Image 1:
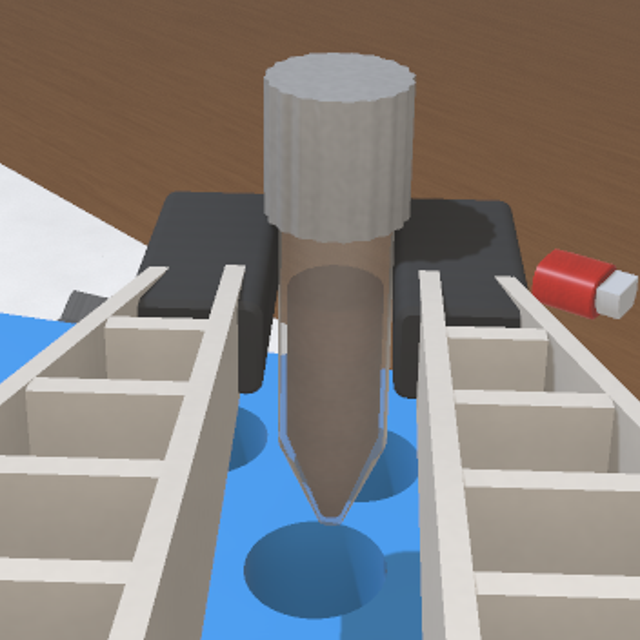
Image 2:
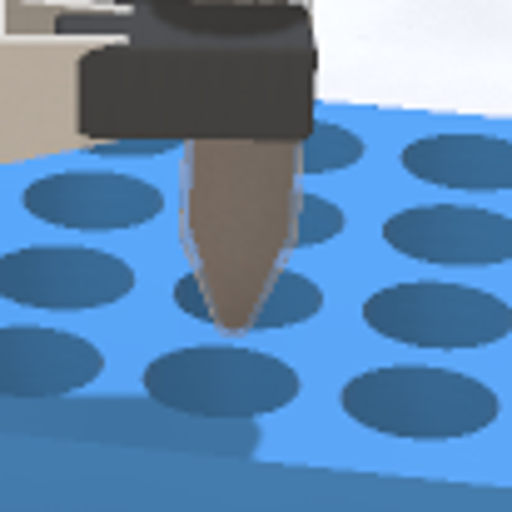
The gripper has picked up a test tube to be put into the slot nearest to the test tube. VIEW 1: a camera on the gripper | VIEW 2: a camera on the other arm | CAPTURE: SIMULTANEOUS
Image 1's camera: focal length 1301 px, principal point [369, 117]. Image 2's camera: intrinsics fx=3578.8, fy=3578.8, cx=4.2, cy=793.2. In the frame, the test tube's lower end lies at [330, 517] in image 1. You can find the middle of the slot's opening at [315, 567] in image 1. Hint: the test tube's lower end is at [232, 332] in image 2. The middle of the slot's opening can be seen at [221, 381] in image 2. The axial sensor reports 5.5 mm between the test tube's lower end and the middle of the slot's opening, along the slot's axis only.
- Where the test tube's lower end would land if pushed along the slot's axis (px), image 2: [229, 388]
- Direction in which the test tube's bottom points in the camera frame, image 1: [-0.03, 0.93, 0.36]
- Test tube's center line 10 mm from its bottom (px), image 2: [238, 227]
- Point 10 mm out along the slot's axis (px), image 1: [316, 483]
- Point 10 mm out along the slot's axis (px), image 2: [226, 278]
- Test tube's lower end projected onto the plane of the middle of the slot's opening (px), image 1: [329, 563]
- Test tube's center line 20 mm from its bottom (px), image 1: [334, 338]
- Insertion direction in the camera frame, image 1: [-0.03, 0.93, 0.36]

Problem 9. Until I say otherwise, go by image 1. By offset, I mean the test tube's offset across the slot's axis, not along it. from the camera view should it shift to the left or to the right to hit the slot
to the left

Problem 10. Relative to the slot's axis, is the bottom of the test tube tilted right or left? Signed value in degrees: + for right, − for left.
0
